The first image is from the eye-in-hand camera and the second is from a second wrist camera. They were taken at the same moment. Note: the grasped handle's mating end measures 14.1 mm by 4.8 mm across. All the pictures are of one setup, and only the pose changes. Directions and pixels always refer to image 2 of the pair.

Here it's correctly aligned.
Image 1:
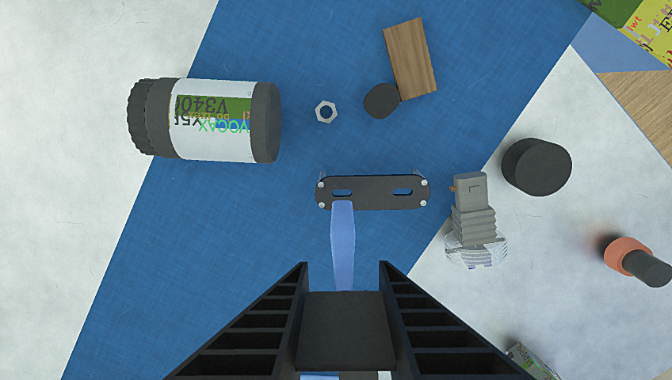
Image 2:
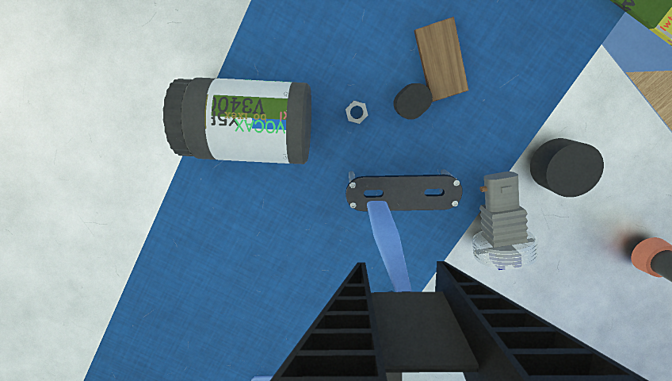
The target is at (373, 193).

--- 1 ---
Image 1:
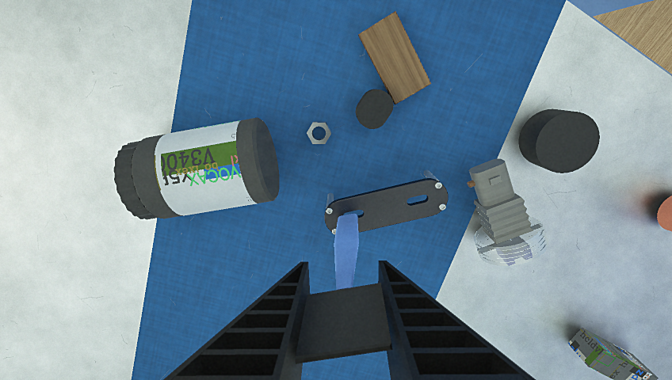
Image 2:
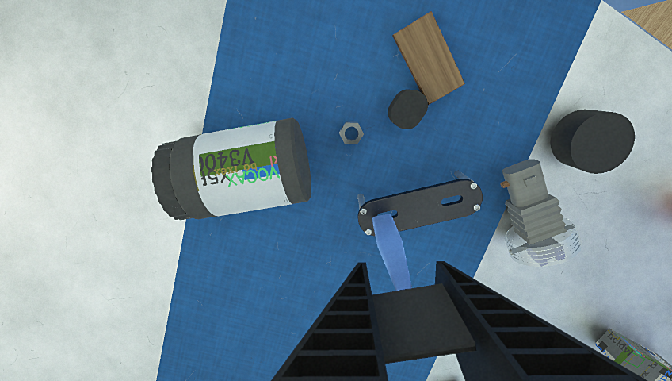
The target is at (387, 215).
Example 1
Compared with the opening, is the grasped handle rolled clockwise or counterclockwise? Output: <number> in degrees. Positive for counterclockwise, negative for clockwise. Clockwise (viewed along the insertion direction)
-3
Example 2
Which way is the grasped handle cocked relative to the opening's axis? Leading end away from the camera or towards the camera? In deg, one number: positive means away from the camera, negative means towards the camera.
6
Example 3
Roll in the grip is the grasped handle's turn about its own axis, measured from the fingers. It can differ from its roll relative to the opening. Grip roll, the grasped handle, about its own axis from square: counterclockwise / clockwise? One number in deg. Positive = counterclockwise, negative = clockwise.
10
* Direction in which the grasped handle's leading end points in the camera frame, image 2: [0.06, -0.19, 0.98]
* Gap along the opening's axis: 0 mm

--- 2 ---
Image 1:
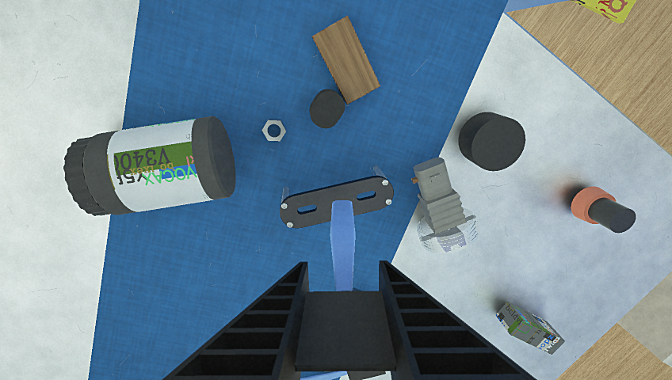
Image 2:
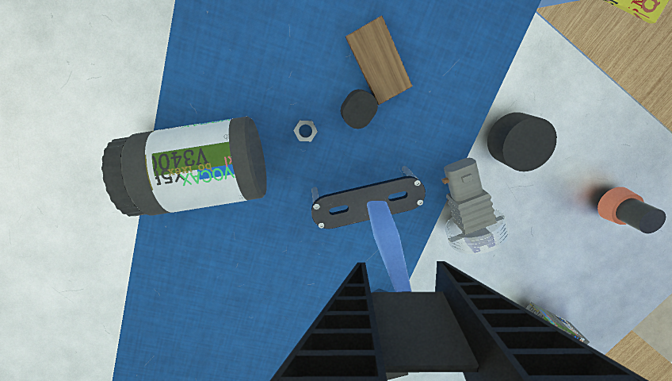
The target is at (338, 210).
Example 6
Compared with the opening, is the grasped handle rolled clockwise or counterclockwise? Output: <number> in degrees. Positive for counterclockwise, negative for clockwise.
-11
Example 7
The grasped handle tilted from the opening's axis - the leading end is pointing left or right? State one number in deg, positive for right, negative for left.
4
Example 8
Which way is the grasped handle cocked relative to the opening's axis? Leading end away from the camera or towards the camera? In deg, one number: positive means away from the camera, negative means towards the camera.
6
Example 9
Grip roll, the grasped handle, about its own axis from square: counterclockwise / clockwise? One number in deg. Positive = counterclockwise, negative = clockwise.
0
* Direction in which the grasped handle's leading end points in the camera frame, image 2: [0.02, -0.29, 0.96]
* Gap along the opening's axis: 18 mm

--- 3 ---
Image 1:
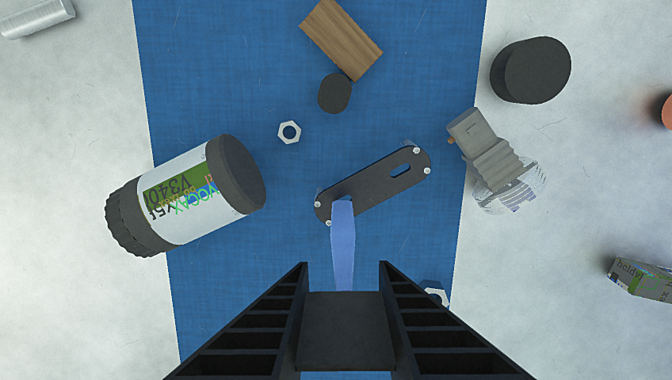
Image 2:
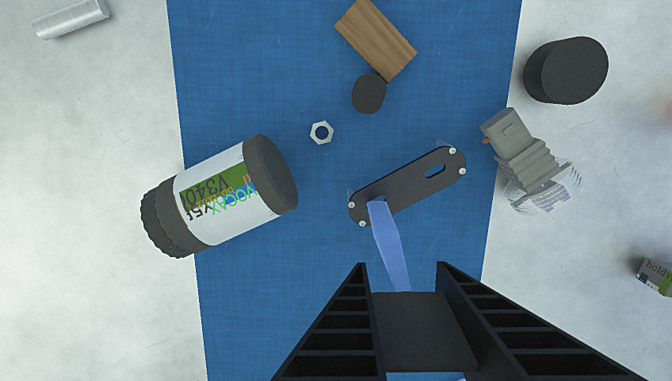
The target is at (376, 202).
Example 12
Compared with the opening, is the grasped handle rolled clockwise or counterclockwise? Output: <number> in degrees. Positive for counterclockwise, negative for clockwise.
-29
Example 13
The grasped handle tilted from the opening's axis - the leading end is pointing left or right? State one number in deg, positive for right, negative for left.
0
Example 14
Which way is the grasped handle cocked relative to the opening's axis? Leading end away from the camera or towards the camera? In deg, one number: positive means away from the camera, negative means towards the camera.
0
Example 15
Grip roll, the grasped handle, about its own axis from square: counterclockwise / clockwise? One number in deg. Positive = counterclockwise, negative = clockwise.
0
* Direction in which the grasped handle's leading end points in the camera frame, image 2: [0.02, -0.29, 0.96]
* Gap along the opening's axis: 1 mm

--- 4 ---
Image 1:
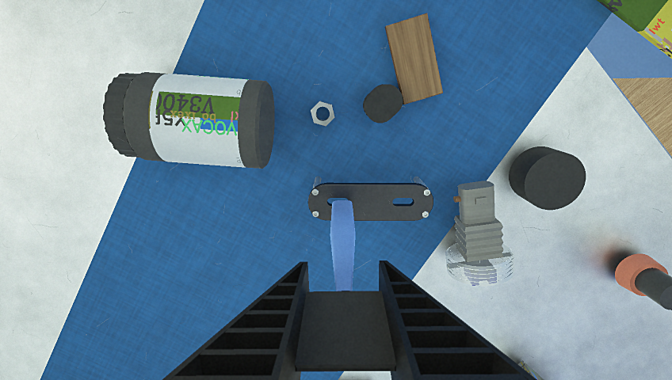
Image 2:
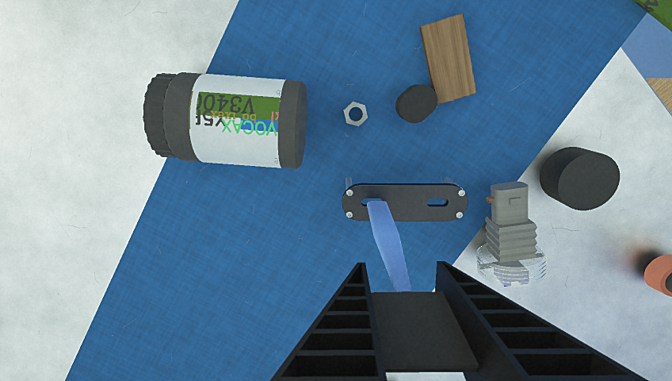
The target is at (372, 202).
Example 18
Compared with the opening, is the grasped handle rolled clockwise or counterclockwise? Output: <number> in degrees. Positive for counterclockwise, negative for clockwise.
1
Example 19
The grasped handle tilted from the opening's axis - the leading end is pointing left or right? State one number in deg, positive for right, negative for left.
0
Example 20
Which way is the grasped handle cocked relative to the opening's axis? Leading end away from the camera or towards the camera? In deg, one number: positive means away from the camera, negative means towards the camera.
0
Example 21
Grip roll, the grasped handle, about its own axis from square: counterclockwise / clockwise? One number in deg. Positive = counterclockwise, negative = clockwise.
0
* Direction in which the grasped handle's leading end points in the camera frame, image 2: [0.02, -0.29, 0.96]
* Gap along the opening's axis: 0 mm
